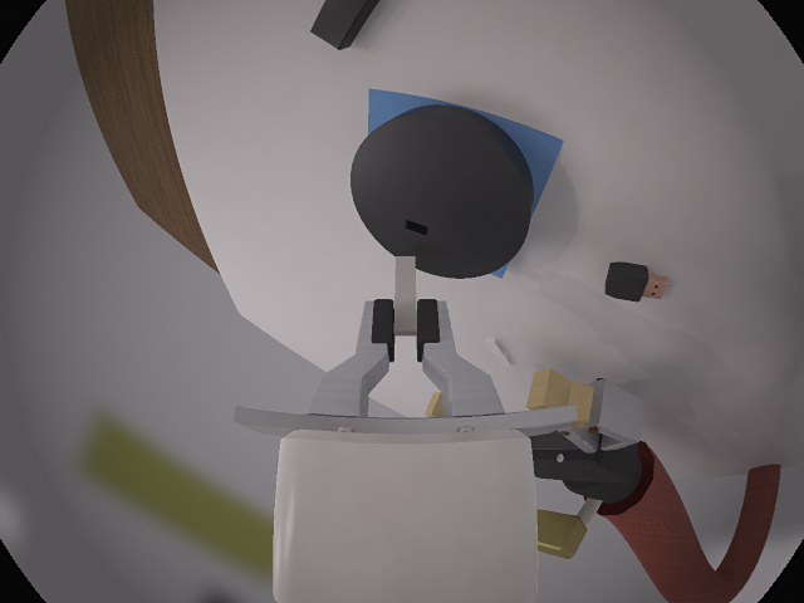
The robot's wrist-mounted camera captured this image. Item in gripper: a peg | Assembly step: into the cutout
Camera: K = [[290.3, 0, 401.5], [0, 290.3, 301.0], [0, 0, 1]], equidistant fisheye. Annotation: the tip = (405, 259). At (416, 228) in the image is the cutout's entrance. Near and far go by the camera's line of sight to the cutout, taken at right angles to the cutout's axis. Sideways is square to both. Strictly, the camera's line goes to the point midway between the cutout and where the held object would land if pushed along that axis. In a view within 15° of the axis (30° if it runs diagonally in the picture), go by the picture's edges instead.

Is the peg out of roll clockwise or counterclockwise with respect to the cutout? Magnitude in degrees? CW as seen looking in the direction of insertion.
5° counterclockwise
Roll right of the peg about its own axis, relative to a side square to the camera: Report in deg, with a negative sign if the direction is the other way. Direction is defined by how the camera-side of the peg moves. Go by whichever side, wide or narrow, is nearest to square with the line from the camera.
0
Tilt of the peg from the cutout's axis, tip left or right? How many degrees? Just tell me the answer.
23° left
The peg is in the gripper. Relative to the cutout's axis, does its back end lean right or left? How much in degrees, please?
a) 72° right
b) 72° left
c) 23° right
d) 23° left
c
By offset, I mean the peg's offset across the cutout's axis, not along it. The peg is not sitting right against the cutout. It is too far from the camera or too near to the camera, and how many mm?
Too far from the camera, by 15.2 mm.
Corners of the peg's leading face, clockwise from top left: (395, 256), (415, 255), (414, 261), (395, 262)
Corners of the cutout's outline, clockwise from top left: (406, 220), (427, 227), (426, 236), (405, 229)
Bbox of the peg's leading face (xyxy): [395, 255, 415, 262]
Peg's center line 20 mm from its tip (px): (405, 293)
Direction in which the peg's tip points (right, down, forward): [0.00, -0.82, 0.57]
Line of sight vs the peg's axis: 47°
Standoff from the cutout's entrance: 5.3 mm
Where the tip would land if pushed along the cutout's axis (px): (409, 252)
